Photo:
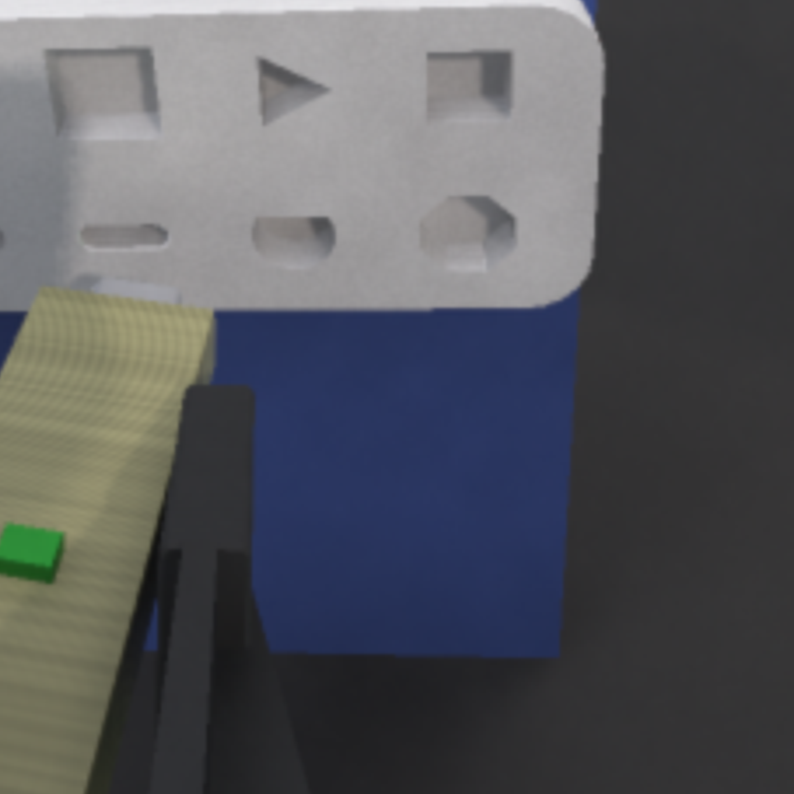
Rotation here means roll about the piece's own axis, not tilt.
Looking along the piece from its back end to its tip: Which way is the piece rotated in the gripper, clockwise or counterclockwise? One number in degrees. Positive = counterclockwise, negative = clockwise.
0.0

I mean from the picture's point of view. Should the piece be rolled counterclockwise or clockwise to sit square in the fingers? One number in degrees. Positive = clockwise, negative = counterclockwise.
0.0

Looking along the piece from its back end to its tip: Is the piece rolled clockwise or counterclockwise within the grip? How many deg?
0.0°
